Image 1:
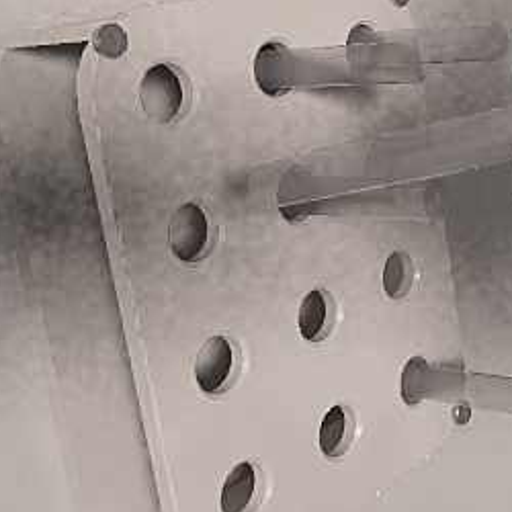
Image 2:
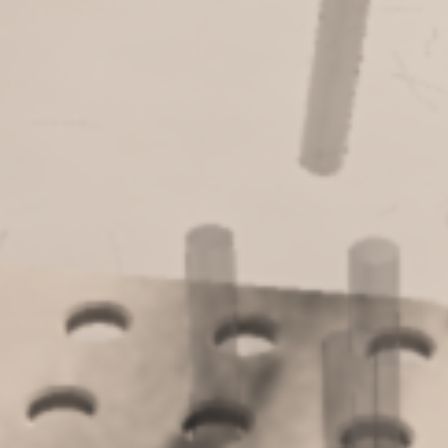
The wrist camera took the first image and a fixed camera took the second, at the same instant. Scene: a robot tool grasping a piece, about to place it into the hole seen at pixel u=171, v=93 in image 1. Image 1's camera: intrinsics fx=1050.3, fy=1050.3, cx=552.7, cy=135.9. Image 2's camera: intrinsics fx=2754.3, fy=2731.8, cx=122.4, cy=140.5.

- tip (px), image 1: (263, 185)
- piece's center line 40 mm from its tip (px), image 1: (459, 144)
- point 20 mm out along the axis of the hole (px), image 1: (242, 90)
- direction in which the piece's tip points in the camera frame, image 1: [-0.87, 0.18, 0.46]
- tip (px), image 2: (320, 162)
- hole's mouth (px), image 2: (397, 347)
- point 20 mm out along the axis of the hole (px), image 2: (397, 253)
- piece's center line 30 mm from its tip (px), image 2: (341, 26)
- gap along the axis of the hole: 31.7 mm
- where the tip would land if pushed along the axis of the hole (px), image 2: (322, 311)
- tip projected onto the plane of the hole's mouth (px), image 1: (144, 182)

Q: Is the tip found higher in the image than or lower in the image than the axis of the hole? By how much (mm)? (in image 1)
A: lower, 16.7 mm

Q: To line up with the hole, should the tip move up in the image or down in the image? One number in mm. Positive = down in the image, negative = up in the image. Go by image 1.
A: -16.7

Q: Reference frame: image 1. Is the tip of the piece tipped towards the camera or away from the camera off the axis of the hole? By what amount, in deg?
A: towards, 5°

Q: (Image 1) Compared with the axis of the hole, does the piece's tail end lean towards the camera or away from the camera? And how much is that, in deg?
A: away, 5°

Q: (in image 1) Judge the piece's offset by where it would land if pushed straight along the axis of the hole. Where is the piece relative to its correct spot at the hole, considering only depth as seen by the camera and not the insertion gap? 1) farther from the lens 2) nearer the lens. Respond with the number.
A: 2

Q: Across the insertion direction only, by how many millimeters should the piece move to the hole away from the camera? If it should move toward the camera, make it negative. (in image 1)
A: +6.0 mm

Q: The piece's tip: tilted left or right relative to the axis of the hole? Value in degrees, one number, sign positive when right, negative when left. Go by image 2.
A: -7

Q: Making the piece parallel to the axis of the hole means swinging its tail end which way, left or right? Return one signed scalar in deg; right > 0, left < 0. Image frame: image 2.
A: -7

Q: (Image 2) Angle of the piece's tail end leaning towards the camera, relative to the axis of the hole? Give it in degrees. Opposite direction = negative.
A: 8
